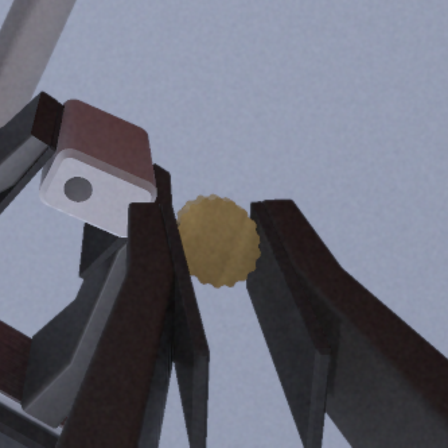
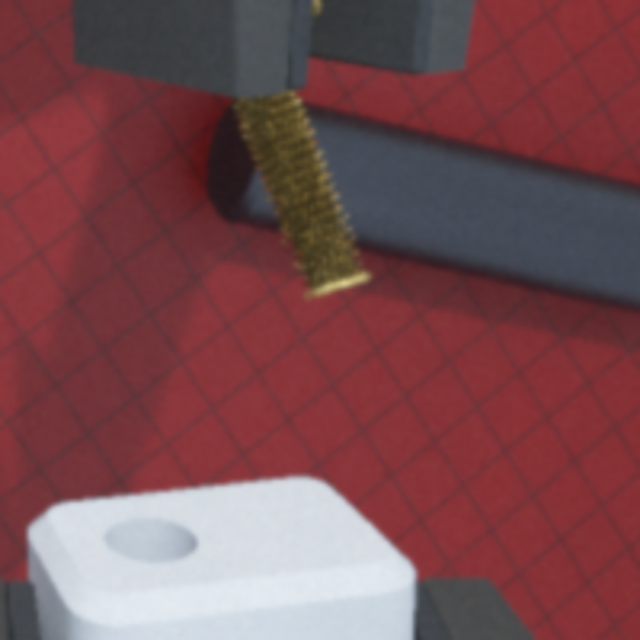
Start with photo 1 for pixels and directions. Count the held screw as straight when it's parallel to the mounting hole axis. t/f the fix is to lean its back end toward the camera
false
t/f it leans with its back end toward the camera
true
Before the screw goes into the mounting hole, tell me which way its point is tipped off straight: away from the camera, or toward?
Away
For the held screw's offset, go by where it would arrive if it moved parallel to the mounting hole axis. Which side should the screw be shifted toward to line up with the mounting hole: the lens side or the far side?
the far side
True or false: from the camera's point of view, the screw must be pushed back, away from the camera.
True
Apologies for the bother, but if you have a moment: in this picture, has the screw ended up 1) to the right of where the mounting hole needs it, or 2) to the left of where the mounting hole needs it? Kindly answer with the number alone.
1
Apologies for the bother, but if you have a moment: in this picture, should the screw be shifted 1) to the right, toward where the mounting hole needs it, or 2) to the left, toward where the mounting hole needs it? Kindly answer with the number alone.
2
